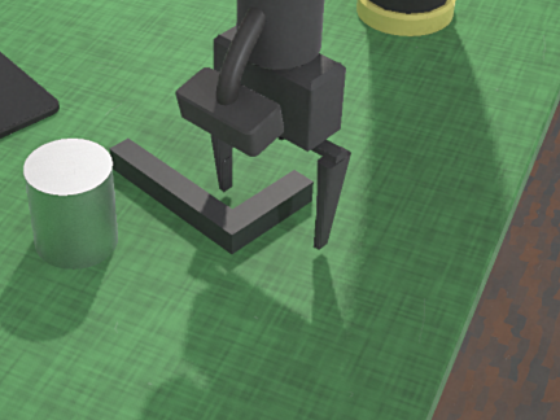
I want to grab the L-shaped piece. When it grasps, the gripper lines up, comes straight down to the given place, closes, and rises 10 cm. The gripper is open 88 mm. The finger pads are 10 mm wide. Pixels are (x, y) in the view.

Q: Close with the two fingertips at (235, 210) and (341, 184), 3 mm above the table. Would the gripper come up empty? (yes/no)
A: yes
